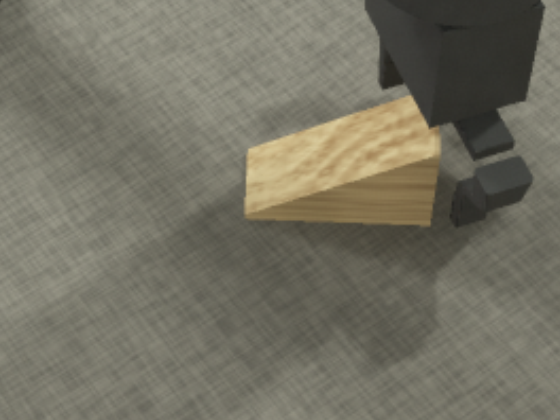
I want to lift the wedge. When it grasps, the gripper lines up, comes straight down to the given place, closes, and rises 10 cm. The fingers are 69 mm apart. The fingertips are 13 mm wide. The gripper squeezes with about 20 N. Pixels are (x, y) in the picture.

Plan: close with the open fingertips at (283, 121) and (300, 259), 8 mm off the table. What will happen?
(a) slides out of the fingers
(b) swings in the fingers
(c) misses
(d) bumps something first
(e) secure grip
e
